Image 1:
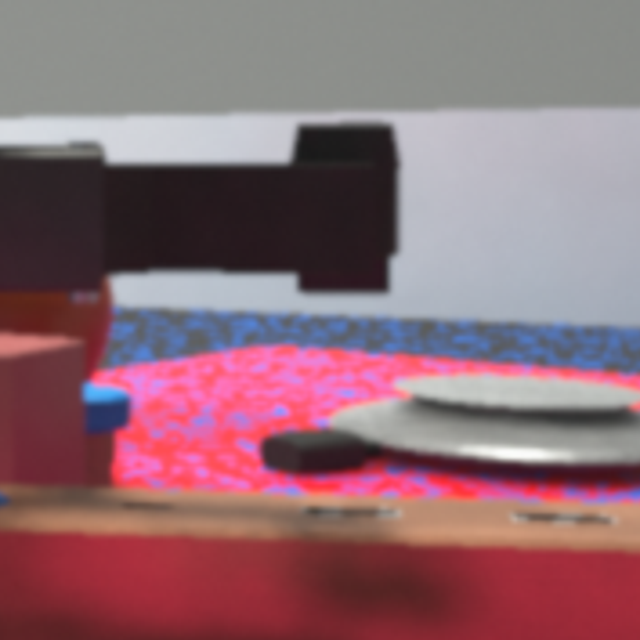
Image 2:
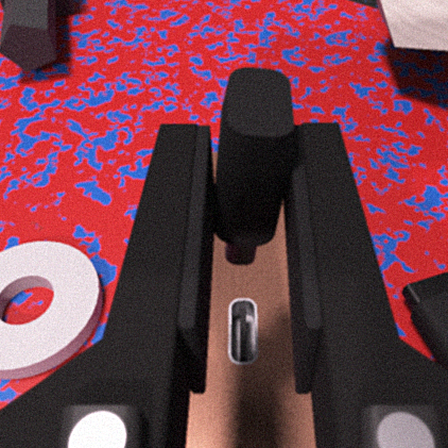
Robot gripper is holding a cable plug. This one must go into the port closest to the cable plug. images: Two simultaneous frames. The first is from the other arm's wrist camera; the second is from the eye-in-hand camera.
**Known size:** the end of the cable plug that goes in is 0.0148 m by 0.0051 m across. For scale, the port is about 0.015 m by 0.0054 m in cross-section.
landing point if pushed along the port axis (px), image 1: [342, 511]
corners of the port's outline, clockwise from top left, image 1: [301, 506], [394, 509], [400, 516], [305, 513]
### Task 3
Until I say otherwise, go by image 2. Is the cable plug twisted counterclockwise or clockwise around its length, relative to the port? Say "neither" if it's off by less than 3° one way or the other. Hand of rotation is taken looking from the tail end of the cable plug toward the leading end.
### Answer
neither
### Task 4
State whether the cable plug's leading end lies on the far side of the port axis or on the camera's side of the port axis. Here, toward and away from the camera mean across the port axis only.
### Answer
camera's side
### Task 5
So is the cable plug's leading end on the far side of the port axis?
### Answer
no
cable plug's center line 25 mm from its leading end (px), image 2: [257, 116]
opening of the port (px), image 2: [243, 330]
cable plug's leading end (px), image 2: [240, 230]
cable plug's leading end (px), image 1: [343, 292]
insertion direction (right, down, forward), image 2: [0.01, 0.70, 0.71]
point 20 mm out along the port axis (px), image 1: [350, 391]
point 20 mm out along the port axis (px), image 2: [241, 279]
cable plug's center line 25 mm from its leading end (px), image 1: [344, 142]
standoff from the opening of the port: 36.5 mm
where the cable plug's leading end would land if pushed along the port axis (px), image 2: [242, 335]
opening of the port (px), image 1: [350, 511]
